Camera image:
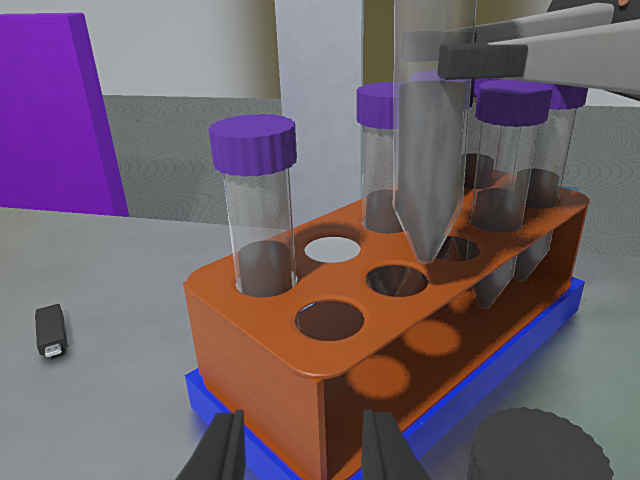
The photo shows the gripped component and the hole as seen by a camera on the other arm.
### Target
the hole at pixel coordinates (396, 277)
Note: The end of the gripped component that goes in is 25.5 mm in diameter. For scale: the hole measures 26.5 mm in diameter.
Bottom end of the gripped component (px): [425, 260]
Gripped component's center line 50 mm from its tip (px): [429, 133]
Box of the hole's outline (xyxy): [365, 262, 428, 295]
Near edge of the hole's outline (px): [394, 295]
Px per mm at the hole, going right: 2.4
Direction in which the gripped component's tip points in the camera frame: [0.05, 0.91, 0.42]
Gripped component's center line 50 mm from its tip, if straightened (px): [434, 135]
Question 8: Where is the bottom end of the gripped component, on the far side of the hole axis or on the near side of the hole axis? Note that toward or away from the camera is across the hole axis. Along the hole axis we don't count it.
Near side
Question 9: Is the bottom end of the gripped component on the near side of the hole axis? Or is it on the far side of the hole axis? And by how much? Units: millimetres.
Near side, 9 mm
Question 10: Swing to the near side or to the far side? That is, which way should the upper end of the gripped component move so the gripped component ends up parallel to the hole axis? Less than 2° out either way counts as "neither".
Near side
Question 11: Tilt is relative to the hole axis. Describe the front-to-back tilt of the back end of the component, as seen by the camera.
Leaning away from the camera
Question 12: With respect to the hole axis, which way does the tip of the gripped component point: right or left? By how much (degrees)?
Right, 1.7°
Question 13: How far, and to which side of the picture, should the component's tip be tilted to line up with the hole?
1.7° to the left
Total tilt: 3.1°
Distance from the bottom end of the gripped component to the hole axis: 14 mm
